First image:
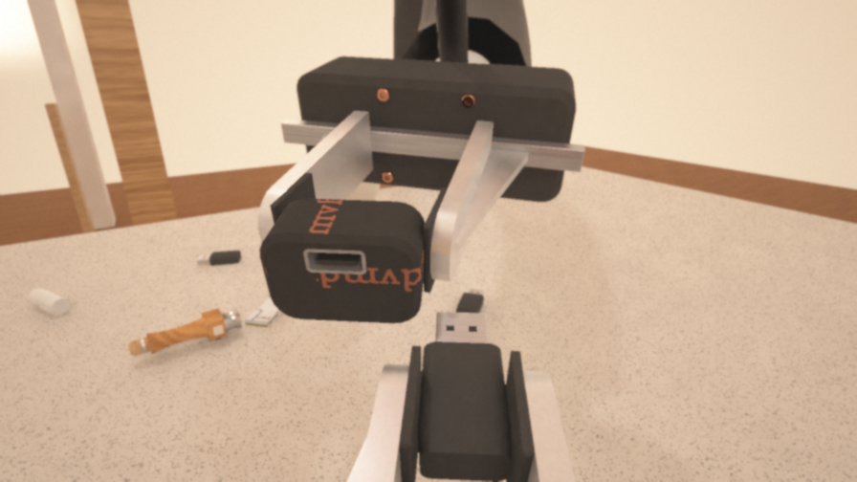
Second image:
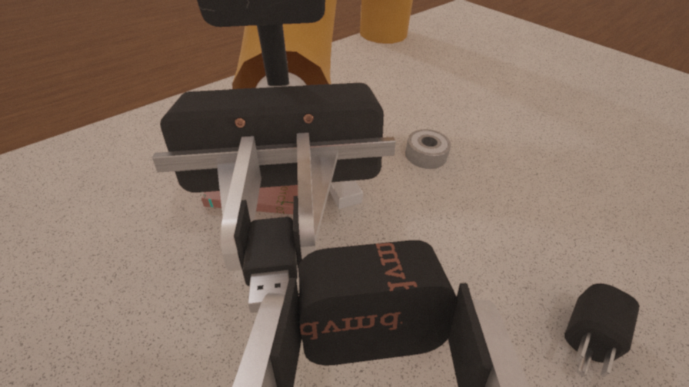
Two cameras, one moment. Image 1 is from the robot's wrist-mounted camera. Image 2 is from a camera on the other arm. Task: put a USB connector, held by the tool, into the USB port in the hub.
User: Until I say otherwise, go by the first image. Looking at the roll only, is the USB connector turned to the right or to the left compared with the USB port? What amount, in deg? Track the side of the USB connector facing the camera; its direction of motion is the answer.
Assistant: 0°
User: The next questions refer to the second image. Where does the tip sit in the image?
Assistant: (269, 306)
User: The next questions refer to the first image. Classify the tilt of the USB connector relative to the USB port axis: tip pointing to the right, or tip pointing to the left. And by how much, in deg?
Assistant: 1° left
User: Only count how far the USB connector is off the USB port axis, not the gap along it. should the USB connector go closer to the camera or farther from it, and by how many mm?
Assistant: closer to the camera, 10.8 mm
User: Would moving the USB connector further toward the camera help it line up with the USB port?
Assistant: Yes
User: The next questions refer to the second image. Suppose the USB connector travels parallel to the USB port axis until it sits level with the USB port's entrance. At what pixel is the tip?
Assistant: (269, 307)
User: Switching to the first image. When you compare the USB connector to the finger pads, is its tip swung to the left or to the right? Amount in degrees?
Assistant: 1° left
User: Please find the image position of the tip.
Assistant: (460, 318)
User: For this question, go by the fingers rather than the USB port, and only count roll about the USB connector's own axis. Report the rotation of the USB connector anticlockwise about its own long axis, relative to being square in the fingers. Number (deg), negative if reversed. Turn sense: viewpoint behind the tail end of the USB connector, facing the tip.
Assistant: 0
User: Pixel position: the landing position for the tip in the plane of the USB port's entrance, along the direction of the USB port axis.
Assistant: (460, 318)
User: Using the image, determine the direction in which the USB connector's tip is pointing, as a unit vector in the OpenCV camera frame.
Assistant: [0.04, -0.55, 0.83]
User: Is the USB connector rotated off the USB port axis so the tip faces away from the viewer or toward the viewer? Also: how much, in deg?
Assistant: 1° away
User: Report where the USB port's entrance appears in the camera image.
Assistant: (335, 261)
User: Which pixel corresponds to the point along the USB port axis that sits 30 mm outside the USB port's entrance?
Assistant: (294, 363)
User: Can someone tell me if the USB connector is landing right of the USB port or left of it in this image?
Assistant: It's landing right of it.
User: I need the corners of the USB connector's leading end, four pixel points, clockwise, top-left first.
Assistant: (436, 311), (485, 312), (484, 326), (436, 324)
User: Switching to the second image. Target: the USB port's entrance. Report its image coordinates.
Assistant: (368, 257)
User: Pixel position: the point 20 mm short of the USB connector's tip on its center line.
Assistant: (271, 259)
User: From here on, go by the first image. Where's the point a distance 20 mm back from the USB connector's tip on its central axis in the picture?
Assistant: (462, 385)
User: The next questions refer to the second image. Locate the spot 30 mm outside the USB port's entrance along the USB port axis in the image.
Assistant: (353, 198)
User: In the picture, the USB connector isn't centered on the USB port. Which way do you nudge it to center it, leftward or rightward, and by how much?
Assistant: Rightward, 29.7 mm
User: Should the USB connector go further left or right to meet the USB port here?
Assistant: right
